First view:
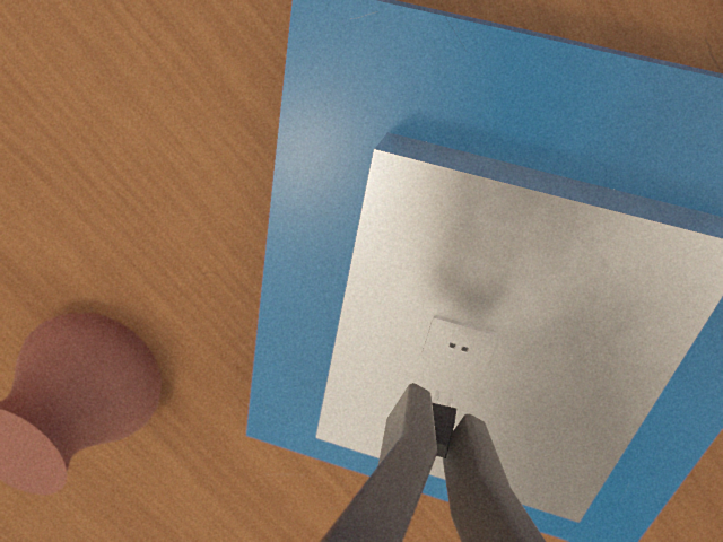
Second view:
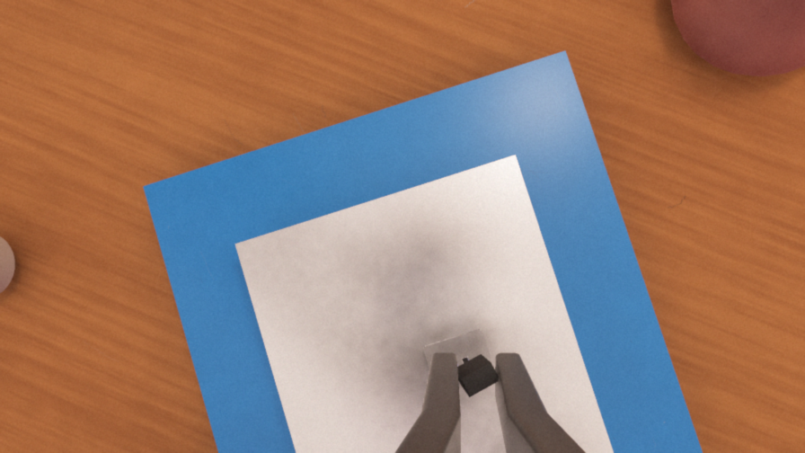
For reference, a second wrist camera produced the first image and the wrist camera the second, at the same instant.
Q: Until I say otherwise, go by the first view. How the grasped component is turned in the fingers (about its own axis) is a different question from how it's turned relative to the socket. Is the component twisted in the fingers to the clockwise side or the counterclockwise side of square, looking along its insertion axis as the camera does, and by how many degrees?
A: the counterclockwise side, 27 degrees

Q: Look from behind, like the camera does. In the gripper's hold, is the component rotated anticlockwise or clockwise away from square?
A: It's rotated anticlockwise by 27 degrees.

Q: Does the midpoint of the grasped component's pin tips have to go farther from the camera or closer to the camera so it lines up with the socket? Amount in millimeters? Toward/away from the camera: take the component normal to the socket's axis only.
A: 2.3 mm closer

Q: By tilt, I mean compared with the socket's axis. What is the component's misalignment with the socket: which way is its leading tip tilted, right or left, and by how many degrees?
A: Right, 5 degrees

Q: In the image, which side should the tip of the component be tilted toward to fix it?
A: Left

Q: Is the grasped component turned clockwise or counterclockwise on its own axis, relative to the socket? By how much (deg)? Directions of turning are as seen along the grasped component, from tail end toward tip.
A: 10 degrees counterclockwise

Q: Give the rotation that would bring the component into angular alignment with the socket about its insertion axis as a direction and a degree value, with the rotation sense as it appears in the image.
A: clockwise 10 deg

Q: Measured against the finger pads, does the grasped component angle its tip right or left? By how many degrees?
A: 6 degrees right

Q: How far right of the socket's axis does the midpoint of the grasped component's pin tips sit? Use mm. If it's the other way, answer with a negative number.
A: -1.8

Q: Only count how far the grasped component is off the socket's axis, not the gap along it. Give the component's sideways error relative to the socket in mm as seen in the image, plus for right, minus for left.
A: -1.8 mm
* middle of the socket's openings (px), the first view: (458, 347)
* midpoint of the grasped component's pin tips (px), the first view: (444, 393)
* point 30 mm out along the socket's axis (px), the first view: (448, 423)
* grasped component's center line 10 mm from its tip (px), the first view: (437, 419)
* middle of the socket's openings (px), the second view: (459, 362)
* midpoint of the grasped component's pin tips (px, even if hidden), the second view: (466, 364)
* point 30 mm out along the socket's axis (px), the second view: (468, 388)
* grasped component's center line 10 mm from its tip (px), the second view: (473, 372)
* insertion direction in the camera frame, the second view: [0.04, 0.05, 1.00]
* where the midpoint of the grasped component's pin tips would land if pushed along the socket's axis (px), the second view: (461, 352)
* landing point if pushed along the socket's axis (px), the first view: (450, 353)

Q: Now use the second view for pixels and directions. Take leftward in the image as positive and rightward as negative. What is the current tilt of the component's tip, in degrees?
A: 5°

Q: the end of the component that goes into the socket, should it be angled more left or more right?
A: right
